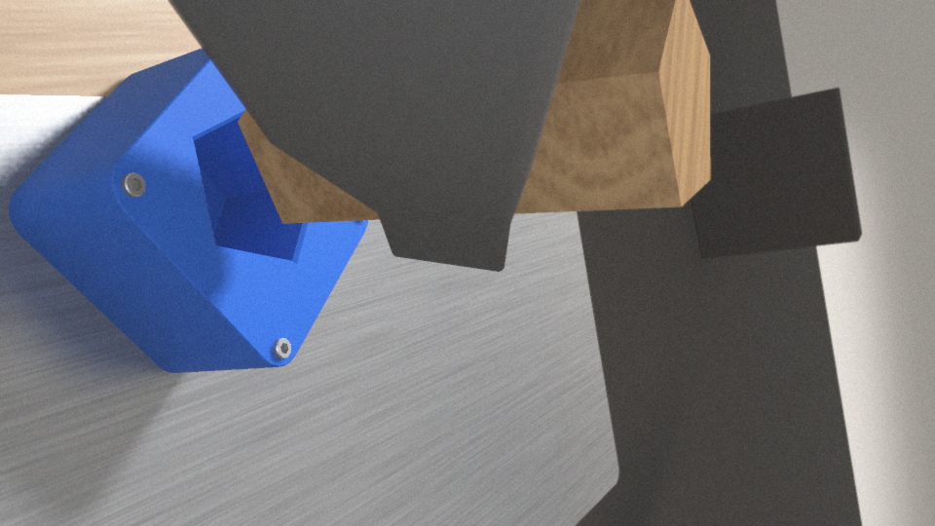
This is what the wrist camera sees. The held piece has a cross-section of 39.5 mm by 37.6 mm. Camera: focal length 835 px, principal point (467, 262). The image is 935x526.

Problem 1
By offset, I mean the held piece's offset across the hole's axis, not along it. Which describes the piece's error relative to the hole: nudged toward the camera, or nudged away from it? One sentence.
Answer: It's nudged toward the camera.
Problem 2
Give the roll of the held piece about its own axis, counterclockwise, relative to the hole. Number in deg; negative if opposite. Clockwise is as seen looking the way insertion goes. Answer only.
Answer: 24.3
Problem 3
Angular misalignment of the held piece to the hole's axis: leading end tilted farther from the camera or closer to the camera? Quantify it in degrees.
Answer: 3.0° closer
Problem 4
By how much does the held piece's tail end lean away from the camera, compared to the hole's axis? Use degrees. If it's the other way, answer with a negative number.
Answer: 3.0
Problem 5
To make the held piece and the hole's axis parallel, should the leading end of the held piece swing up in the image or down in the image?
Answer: Down
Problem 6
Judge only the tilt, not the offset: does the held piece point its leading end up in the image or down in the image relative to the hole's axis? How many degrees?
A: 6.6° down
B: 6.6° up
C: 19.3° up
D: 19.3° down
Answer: B
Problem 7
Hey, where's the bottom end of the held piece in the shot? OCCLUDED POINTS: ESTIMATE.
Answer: (303, 138)
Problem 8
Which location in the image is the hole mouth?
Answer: (260, 186)
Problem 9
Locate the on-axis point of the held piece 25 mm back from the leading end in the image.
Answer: (396, 129)
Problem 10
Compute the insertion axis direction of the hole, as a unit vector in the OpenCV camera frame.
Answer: [-0.84, 0.11, 0.54]
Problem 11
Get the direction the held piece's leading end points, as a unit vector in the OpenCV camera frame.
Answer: [-0.88, 0.01, 0.47]
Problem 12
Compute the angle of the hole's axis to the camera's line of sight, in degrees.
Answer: 44.8
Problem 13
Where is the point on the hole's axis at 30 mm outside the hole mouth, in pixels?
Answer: (352, 165)
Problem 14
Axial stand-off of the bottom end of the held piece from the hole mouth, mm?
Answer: 24.2 mm
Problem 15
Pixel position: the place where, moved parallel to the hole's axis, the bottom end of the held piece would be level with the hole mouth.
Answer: (229, 157)
